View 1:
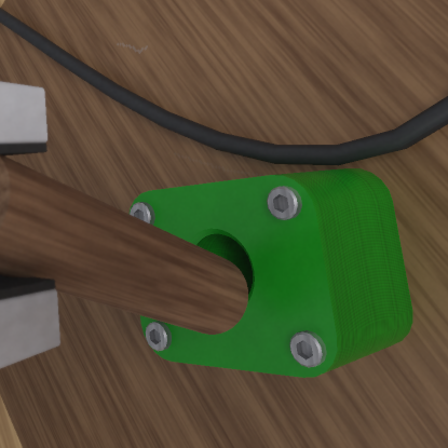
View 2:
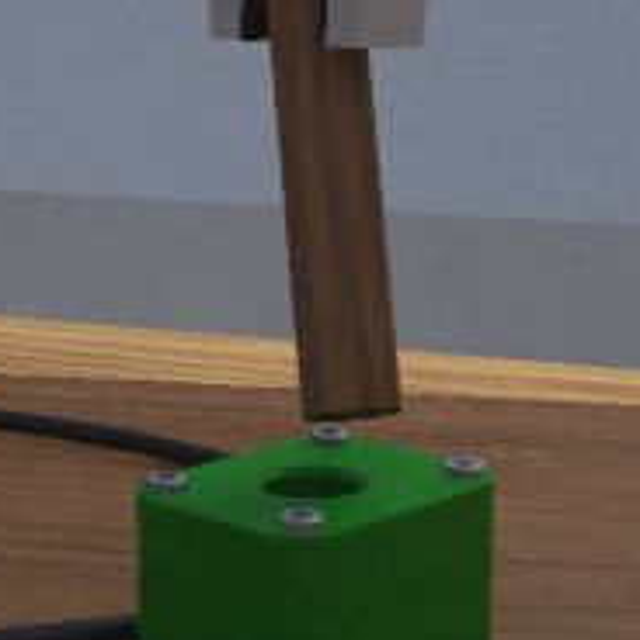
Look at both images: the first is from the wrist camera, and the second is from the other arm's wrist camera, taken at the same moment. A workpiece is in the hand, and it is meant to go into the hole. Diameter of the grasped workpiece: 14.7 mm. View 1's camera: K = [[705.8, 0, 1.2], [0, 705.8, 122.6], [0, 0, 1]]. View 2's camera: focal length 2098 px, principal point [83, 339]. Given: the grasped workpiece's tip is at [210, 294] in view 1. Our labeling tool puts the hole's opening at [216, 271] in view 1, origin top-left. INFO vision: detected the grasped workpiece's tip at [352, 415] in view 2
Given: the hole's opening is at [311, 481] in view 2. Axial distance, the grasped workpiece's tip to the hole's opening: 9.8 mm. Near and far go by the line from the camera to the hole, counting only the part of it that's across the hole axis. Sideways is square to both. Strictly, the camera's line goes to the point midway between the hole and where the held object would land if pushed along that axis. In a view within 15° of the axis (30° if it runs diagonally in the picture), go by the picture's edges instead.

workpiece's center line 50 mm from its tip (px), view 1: [52, 235]
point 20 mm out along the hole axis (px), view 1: [151, 285]
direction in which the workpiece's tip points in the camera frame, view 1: [0.65, 0.33, 0.68]
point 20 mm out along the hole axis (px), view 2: [312, 350]
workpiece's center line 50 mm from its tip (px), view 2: [322, 89]
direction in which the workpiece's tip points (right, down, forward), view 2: [0.07, 0.98, -0.16]
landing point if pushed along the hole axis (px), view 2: [351, 478]
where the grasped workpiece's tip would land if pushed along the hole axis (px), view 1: [241, 287]
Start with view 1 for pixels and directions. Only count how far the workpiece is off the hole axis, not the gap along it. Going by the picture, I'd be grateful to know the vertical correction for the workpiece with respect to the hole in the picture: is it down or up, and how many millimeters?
Up, 4 mm
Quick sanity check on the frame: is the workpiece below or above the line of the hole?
Below
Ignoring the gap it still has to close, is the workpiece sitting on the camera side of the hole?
Yes
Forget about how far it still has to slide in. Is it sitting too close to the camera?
Yes
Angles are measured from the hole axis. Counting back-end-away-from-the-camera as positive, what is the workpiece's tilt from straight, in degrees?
-16 degrees
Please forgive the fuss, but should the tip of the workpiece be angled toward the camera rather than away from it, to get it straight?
Yes
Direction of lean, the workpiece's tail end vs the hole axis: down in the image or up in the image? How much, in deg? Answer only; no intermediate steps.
up, 15°
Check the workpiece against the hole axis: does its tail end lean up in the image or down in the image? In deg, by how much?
up, 15°
